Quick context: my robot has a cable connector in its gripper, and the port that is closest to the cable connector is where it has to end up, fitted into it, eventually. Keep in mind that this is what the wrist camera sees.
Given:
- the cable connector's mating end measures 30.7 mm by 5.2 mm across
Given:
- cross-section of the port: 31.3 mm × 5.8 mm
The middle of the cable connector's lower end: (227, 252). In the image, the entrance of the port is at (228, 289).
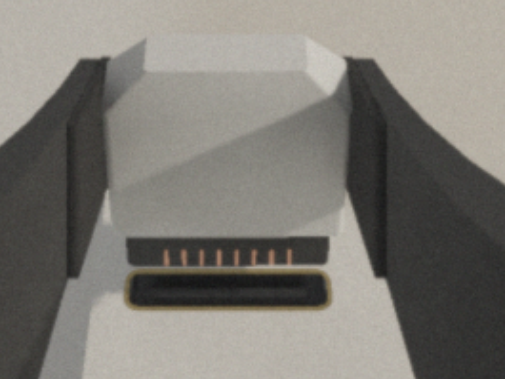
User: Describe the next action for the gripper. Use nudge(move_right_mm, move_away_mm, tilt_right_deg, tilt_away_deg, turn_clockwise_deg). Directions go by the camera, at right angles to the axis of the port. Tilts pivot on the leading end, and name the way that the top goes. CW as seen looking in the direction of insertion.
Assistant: nudge(0.0, 0.1, 0, 0, 0)
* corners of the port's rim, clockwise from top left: (130, 273), (325, 273), (328, 306), (127, 306)
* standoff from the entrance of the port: 9.1 mm
